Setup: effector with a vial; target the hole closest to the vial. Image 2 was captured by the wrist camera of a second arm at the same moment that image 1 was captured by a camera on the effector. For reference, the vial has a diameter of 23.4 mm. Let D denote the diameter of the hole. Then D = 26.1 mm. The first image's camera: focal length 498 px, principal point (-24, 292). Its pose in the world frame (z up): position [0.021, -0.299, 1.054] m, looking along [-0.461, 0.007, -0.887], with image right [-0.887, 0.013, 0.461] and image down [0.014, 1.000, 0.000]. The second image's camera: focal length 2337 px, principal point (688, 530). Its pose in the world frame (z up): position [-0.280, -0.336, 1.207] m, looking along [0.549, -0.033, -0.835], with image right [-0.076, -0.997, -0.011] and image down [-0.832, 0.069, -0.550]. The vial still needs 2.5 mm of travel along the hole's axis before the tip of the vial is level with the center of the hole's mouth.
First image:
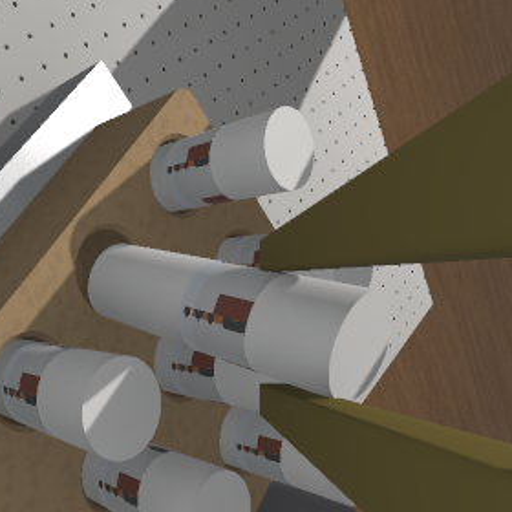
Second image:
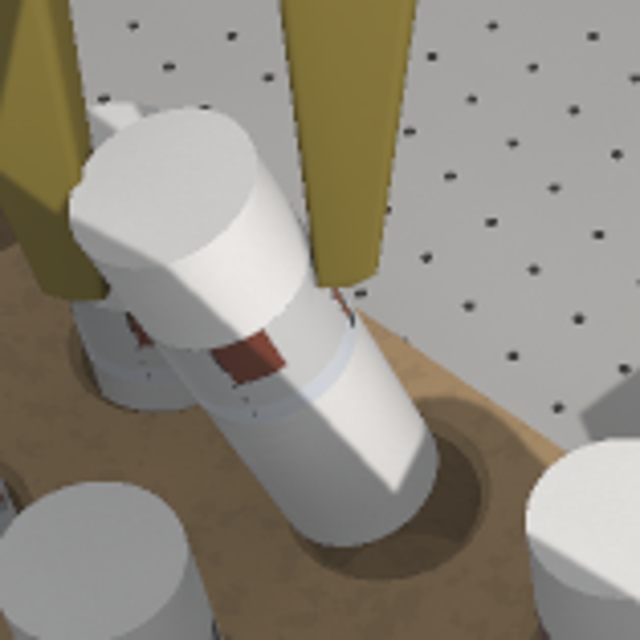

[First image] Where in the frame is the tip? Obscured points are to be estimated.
(114, 280)
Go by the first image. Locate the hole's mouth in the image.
(112, 269)
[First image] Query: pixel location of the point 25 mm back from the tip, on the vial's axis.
(181, 298)
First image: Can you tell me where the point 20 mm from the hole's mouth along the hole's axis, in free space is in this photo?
(162, 266)
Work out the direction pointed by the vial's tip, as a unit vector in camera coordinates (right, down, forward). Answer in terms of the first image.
[-0.49, -0.22, 0.84]
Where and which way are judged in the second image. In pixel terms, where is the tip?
(360, 477)
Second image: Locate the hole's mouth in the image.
(387, 493)
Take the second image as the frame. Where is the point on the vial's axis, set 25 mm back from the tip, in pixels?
(295, 382)
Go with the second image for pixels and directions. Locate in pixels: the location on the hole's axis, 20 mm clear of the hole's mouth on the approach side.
(370, 410)
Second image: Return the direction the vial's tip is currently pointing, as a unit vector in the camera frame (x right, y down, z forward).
[0.22, 0.49, 0.84]
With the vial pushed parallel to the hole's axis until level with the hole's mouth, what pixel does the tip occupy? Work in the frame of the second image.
(363, 487)
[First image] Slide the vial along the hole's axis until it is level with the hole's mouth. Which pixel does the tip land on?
(109, 280)
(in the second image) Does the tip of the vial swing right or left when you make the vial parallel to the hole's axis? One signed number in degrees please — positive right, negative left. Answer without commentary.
-13
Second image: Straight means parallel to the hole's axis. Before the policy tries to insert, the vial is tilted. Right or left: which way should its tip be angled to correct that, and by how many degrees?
Left, 13 degrees
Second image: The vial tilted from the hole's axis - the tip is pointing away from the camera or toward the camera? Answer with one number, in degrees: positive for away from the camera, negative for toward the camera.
0
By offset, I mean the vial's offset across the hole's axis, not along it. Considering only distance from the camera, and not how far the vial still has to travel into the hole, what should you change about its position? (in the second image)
Move it closer to the camera
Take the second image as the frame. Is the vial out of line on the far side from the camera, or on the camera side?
On the far side from the camera, 2.0 mm.
